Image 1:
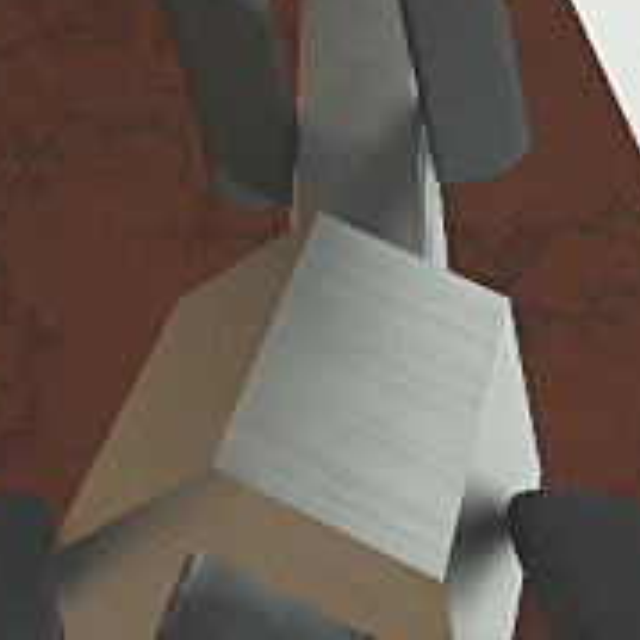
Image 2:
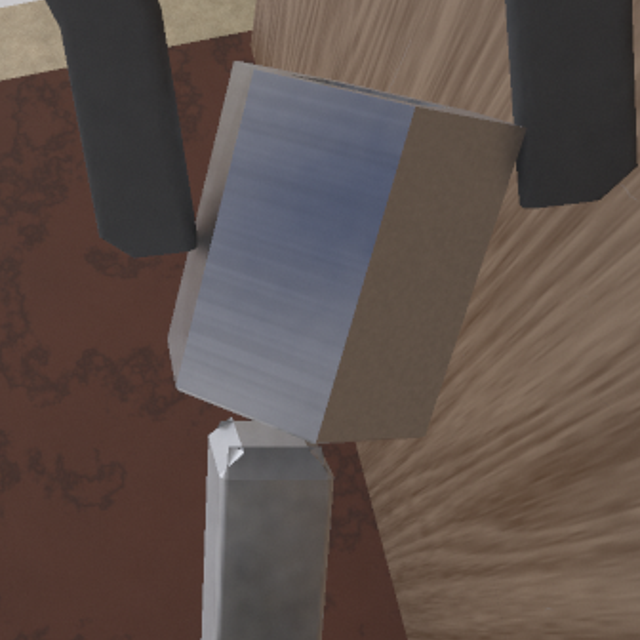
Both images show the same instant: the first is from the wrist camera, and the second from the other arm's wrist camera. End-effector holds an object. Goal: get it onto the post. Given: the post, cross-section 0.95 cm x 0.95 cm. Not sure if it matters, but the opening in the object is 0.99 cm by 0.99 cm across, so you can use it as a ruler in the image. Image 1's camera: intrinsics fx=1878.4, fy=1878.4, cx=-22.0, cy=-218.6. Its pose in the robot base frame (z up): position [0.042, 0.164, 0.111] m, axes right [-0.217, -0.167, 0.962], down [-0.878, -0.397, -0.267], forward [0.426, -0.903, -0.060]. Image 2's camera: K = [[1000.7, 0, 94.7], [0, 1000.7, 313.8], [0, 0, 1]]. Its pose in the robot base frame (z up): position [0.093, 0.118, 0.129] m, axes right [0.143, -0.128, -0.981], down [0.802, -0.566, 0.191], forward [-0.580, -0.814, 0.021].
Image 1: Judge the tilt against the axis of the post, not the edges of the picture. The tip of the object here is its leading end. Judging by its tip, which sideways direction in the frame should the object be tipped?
Left
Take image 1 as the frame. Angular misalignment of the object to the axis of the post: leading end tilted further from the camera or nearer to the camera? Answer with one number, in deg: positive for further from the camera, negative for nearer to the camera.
-1
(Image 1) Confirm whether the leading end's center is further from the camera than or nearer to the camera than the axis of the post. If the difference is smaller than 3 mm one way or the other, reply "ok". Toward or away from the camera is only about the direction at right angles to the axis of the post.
Nearer
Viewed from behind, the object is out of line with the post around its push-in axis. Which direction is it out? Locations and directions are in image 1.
Clockwise
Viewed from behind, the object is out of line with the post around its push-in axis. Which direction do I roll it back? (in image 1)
Counterclockwise
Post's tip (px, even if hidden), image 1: (376, 390)
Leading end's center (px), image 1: (356, 381)
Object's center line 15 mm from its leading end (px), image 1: (299, 549)
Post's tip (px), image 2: (269, 433)
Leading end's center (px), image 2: (287, 388)
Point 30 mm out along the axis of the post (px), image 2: (288, 76)
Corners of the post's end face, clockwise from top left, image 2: (219, 416), (305, 416), (324, 452), (230, 452)
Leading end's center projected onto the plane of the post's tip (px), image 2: (283, 456)
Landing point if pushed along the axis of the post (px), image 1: (355, 324)
